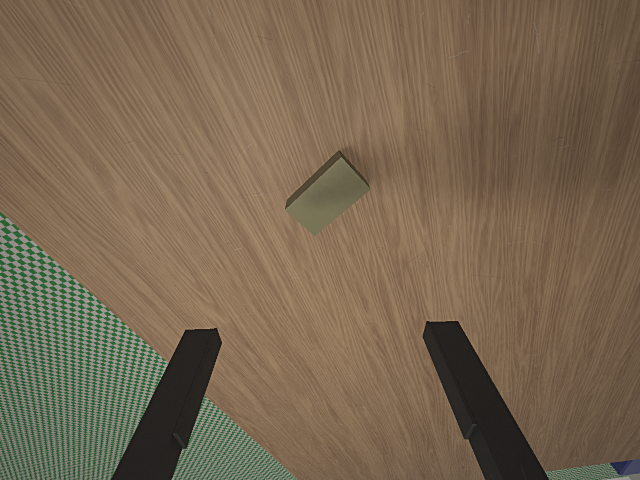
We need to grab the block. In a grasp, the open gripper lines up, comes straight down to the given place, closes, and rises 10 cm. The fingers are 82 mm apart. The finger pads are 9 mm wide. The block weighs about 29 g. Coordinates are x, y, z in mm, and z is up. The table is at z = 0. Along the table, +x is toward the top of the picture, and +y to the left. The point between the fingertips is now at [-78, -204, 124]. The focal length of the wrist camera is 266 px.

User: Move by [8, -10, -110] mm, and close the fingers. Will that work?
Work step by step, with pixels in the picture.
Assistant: Open fingertips: [275, 201] and [387, 198]
Their height above the table: 14 mm
Way in: clear.
The fingers overlap it by 5 mm from their tips.
Width at the pads: 43 mm
Once gripped, the pads press on it about 20° from head-on.
Weight: about 29 g
Center of mass: [326, 194], 4 mm horizontally from the middle of where it's gripped
The pads can hold that.
Answer: Yes

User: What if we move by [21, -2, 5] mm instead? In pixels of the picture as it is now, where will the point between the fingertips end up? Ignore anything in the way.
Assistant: [328, 302]

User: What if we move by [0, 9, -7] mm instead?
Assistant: [300, 319]

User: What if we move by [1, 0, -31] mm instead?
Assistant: [320, 279]

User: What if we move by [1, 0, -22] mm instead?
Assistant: [320, 290]

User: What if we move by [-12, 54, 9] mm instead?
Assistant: [186, 374]

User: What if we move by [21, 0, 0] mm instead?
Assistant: [322, 293]

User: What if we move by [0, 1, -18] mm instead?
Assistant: [319, 299]

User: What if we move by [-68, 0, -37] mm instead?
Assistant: [320, 353]
